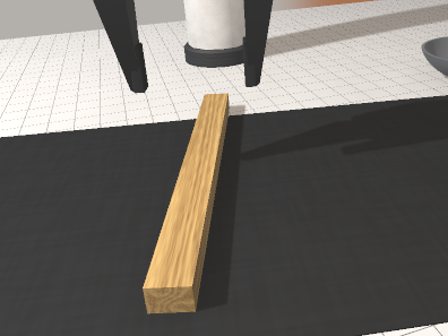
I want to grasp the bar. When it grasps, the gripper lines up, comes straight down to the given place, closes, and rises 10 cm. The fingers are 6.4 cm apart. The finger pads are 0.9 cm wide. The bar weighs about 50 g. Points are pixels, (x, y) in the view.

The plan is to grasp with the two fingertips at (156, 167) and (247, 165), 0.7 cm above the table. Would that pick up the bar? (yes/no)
yes
